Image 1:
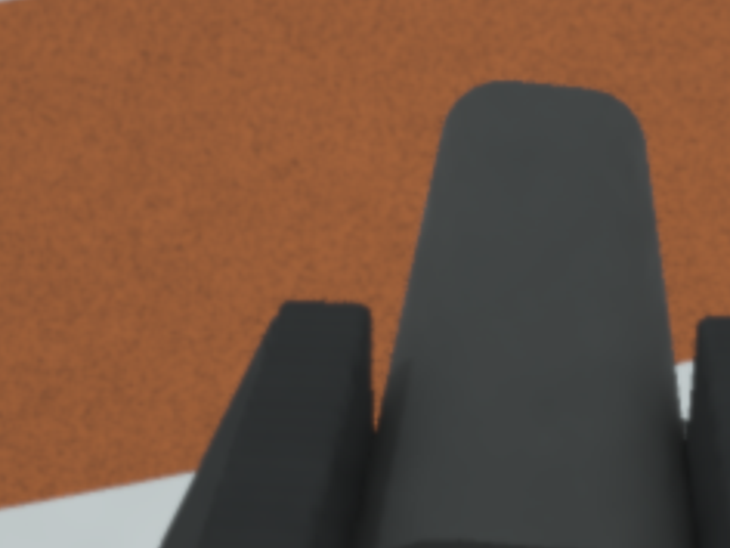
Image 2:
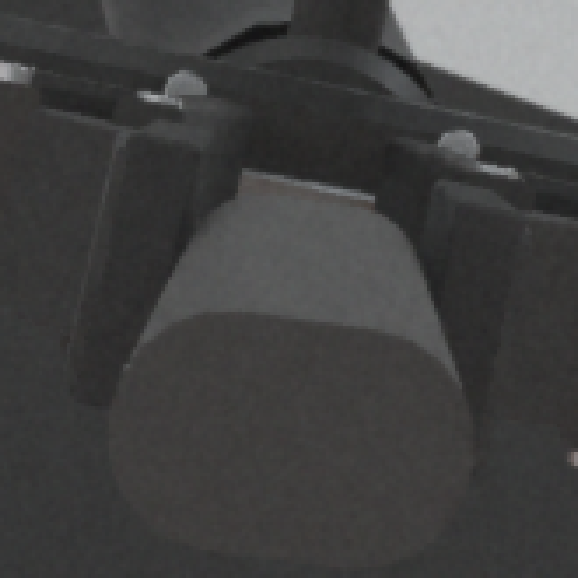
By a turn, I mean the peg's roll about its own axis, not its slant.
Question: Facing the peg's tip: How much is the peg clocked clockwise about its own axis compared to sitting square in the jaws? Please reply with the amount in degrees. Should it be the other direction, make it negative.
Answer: -3.8
